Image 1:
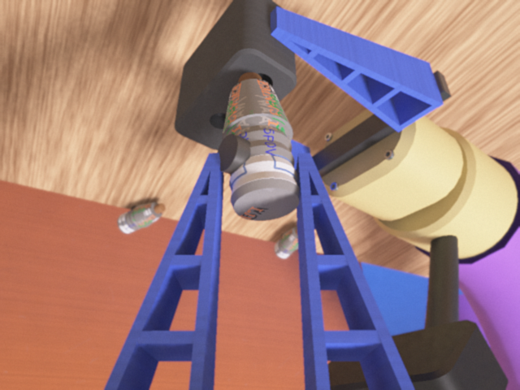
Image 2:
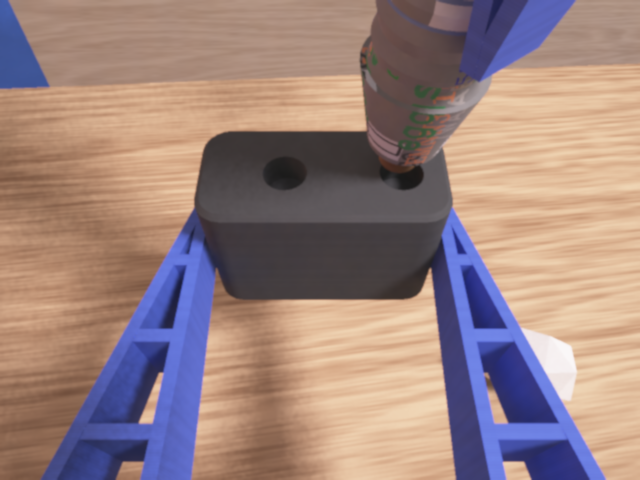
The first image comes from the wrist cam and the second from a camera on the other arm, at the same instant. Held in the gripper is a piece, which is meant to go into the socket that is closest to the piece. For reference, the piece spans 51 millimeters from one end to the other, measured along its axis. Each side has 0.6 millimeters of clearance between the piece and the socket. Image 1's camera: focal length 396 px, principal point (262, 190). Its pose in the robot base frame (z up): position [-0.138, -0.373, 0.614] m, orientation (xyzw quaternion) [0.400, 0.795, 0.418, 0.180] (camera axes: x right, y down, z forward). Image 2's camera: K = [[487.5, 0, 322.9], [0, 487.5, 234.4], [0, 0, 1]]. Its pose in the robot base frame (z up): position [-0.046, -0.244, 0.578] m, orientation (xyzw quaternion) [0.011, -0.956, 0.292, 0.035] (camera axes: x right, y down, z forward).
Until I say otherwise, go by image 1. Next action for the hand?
Tilt the piece's back end 6° left, pivoting on its tip. Shift the piece 0.34 cm right and 0.17 cm away from the camera. Then slide it straight in.

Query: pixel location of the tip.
(250, 80)

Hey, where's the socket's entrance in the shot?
(259, 83)

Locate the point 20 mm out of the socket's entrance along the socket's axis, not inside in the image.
(259, 126)

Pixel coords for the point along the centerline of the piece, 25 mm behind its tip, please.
(257, 135)

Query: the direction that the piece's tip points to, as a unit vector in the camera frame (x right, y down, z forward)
[-0.11, -0.85, 0.52]

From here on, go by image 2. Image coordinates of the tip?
(397, 157)

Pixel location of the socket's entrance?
(401, 173)

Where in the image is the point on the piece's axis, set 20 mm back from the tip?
(418, 89)

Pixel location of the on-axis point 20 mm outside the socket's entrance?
(416, 98)

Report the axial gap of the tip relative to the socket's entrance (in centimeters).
0.06

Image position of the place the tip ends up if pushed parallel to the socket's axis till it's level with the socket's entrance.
(397, 159)

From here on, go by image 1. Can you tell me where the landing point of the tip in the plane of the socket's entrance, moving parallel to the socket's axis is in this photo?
(250, 79)

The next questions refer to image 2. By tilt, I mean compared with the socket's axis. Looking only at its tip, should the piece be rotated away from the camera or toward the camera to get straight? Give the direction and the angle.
Toward the camera, 5°

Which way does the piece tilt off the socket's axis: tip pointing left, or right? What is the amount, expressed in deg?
4° left

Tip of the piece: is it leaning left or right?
Left.
